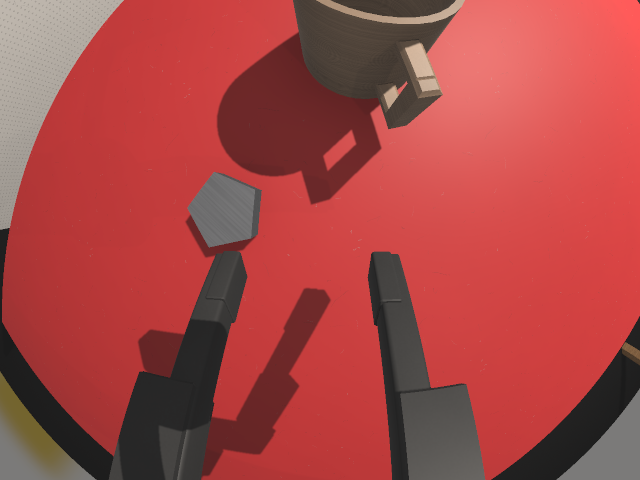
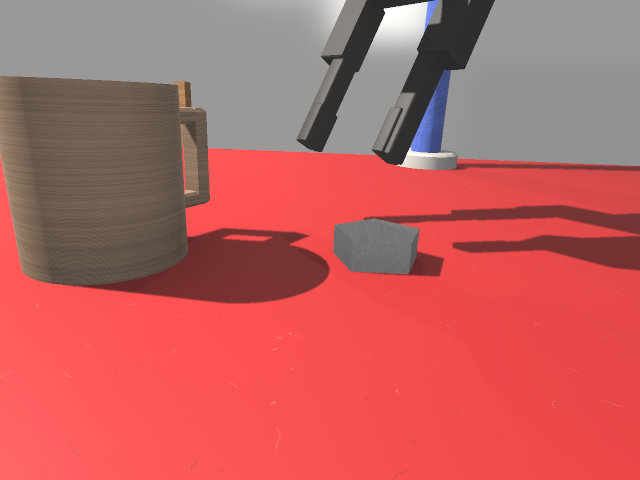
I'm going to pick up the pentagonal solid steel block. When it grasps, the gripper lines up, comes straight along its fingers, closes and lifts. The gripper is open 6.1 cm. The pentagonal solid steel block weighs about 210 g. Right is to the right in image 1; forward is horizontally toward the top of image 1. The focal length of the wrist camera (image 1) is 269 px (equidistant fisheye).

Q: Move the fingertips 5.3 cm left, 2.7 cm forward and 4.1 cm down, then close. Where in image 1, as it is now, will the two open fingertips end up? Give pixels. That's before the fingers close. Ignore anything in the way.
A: (187, 208) and (273, 205)

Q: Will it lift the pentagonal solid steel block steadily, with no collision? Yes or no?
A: Yes

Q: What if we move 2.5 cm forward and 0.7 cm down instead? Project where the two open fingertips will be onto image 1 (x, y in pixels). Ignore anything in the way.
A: (246, 213) and (368, 213)

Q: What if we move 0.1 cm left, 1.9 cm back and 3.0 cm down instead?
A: (259, 281) and (359, 282)

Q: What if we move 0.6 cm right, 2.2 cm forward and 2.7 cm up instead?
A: (235, 227) and (398, 227)

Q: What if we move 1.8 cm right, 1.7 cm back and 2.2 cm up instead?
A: (272, 317) and (415, 315)

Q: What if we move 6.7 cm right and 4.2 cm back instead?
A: (375, 341) and (475, 332)

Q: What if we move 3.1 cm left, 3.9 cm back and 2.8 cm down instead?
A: (216, 310) and (309, 314)
